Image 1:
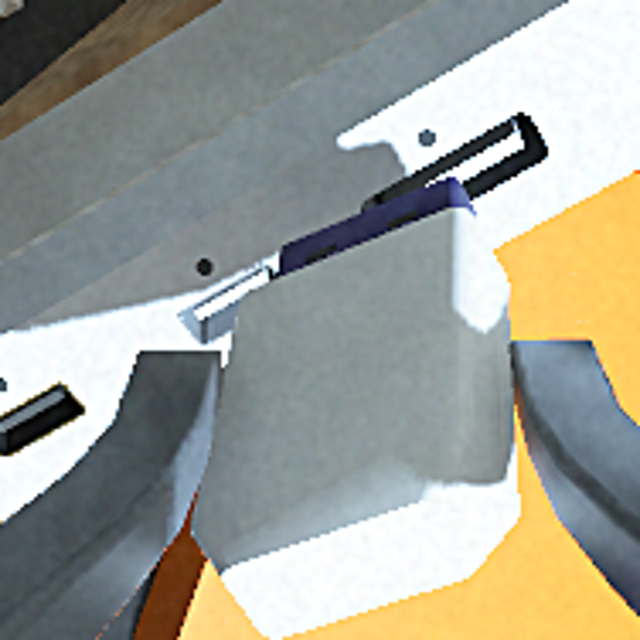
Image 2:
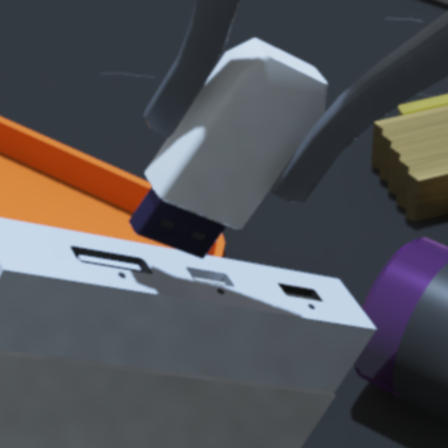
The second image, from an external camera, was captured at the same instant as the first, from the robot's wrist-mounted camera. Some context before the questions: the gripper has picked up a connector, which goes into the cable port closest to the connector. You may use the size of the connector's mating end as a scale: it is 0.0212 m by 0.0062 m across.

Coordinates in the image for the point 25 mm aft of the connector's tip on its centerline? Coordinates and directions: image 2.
(224, 156)

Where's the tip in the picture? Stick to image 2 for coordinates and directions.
(166, 240)

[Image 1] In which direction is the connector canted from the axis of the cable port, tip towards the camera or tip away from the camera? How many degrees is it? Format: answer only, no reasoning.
3 degrees towards

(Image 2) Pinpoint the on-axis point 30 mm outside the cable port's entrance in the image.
(168, 156)

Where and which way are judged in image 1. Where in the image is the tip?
(377, 232)

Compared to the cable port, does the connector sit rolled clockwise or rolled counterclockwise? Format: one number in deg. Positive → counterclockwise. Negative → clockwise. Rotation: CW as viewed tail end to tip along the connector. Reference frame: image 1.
-4

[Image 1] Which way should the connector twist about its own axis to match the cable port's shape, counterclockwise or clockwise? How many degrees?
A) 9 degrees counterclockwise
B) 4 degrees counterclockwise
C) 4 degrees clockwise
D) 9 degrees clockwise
B

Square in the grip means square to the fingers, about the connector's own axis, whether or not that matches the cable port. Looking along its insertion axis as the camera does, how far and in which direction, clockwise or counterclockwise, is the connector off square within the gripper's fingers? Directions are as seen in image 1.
It's 26° counterclockwise off square in the fingers.

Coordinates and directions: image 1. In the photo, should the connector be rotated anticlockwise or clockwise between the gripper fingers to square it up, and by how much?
It should be rotated 26° clockwise between the fingers.

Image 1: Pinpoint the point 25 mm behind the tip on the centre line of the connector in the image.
(365, 371)

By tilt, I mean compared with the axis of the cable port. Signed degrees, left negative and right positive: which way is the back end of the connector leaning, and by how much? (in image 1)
-6°

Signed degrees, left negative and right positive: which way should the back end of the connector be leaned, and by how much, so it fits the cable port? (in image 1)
+6°

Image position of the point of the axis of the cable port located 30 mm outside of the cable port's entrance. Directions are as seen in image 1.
(486, 313)

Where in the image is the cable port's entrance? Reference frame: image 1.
(454, 180)

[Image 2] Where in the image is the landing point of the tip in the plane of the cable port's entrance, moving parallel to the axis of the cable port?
(146, 274)

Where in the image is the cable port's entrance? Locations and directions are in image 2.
(111, 259)

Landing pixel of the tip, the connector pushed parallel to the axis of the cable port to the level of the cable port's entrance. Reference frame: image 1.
(372, 191)

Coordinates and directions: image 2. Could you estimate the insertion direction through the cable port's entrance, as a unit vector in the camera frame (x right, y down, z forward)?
[-0.44, 0.77, 0.47]

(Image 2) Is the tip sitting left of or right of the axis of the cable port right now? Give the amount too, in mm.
9.0 mm right

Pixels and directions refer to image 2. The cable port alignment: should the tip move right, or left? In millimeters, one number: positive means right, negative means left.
-9.0

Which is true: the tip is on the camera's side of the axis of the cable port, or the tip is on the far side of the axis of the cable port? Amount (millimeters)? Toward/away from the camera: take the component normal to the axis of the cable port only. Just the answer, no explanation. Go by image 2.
2.2 mm to the far side

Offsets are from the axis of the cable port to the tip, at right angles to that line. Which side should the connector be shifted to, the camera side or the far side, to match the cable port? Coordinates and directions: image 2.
The camera side, 2.2 mm.
